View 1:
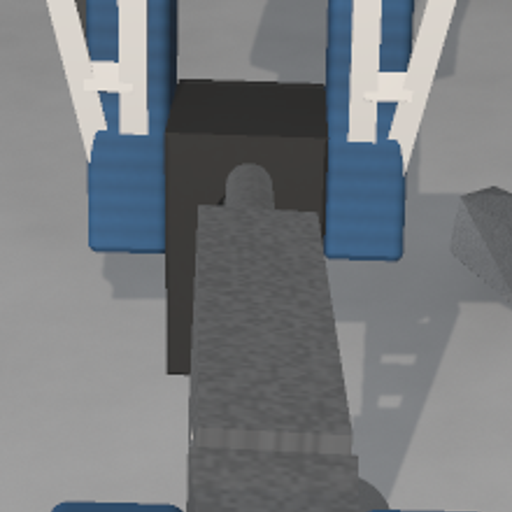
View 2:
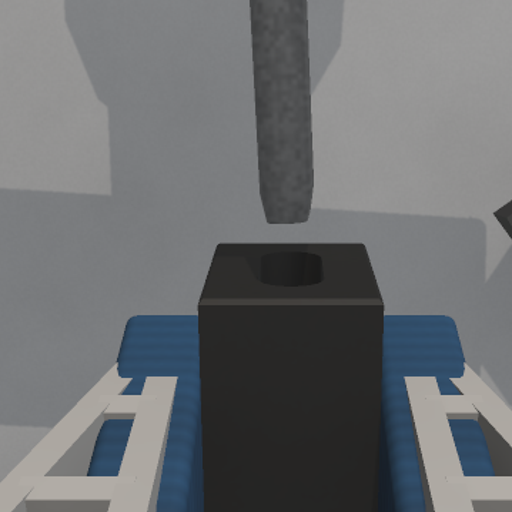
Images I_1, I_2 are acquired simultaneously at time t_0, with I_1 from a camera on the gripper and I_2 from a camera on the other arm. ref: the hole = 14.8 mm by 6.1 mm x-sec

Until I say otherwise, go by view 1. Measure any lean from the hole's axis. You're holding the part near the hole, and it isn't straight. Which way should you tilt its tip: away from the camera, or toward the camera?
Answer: away
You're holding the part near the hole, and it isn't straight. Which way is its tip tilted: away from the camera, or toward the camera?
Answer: toward
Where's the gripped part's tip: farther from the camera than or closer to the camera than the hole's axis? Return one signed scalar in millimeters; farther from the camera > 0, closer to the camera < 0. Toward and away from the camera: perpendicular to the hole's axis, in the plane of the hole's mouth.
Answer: -5.6
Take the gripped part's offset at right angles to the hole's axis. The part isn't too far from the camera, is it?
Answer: No, it isn't.
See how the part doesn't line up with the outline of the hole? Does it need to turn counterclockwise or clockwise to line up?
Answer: counterclockwise
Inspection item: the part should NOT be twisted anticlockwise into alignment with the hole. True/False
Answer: False
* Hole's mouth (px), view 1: (244, 261)
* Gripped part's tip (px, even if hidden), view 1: (245, 222)
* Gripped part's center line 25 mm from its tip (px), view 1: (251, 328)
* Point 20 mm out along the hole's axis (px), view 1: (239, 329)
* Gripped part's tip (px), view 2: (289, 217)
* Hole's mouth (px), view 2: (290, 267)
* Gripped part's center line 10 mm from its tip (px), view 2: (284, 99)
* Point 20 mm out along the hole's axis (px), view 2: (290, 46)
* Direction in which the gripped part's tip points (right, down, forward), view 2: [0.05, 0.96, 0.28]
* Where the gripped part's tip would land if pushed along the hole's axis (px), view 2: (289, 281)
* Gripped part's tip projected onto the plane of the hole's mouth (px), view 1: (247, 205)
